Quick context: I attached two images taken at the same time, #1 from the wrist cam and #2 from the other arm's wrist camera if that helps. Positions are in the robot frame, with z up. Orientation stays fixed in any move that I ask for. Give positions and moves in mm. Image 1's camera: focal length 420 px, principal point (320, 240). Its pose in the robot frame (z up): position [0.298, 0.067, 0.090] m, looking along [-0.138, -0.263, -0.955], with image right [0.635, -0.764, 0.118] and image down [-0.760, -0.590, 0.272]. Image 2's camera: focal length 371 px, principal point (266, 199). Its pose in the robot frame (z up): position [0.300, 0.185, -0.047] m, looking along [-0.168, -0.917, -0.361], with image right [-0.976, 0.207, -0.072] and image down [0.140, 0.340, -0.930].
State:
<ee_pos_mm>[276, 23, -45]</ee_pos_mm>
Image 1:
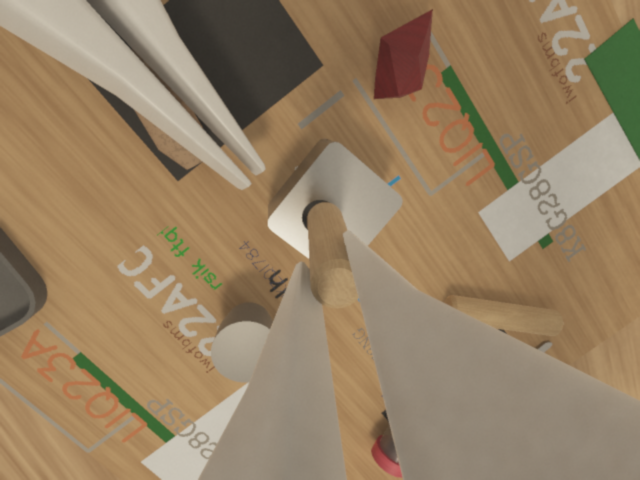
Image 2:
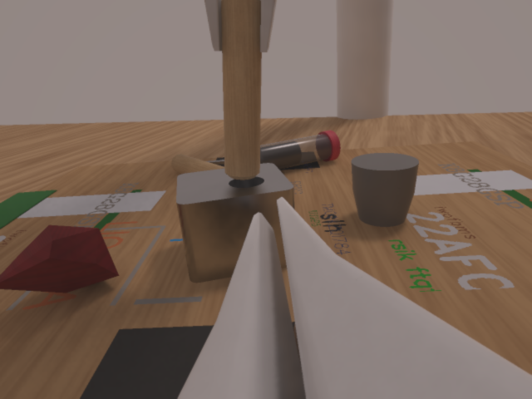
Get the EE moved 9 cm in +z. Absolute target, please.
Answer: [276, 23, 45]
